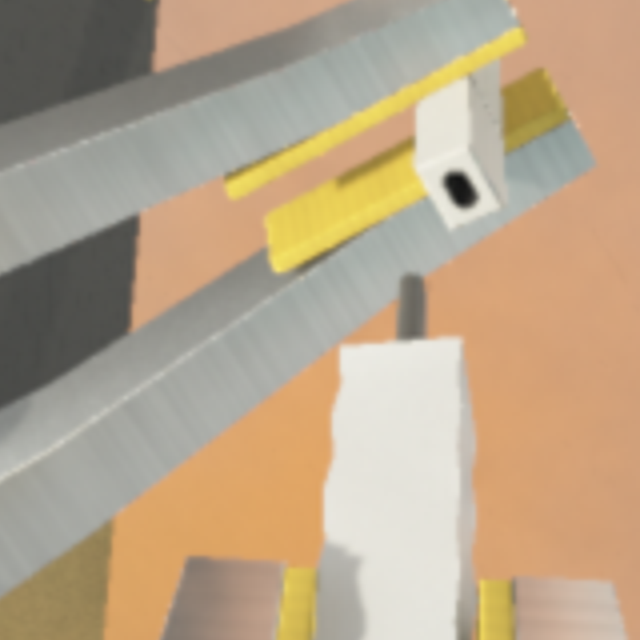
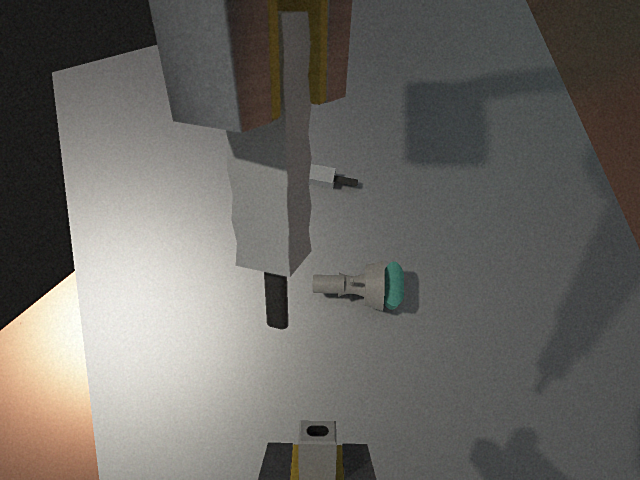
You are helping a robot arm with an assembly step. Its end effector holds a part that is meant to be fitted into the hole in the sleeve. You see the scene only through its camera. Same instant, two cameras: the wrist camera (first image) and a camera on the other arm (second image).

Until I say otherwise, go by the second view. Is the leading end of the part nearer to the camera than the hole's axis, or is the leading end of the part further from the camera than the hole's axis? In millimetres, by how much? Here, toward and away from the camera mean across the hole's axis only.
0 mm
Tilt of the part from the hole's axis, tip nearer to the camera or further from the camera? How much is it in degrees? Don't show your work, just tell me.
0 deg
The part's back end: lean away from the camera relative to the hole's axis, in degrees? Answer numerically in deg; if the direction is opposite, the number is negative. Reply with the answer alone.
0
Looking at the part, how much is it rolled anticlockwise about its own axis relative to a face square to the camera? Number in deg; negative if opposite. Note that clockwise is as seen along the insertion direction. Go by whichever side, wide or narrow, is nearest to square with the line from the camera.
-27
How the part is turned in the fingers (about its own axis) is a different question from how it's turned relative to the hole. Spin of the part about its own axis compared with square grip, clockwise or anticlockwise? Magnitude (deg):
9 deg anticlockwise
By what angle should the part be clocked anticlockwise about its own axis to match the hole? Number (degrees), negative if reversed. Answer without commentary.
20
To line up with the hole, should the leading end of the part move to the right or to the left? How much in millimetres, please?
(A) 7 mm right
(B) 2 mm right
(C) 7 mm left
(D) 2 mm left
A
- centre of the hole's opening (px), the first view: (460, 189)
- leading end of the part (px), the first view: (413, 293)
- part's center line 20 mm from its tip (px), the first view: (405, 449)
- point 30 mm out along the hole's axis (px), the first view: (460, 376)
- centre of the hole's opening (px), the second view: (317, 430)
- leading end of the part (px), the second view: (277, 324)
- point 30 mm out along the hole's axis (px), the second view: (318, 312)
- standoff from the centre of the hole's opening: 28 mm
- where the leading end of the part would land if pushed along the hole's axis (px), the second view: (282, 432)
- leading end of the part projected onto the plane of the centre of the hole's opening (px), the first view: (420, 131)
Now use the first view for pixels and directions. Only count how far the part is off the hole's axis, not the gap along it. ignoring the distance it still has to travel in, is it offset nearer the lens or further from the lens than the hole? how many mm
nearer the lens, 6 mm
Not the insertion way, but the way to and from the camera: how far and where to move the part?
6 mm farther from the camera
